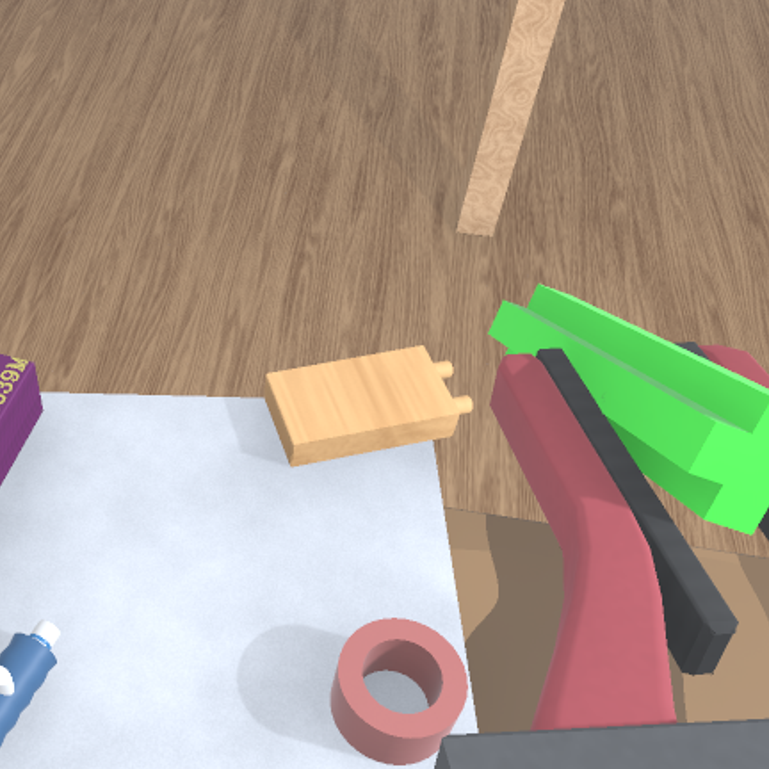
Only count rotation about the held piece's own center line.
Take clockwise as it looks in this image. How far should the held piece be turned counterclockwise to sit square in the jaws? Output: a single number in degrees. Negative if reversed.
21

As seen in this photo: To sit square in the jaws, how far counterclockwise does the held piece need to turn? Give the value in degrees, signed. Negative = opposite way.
21

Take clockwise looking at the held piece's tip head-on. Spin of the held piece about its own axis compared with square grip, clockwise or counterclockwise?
counterclockwise
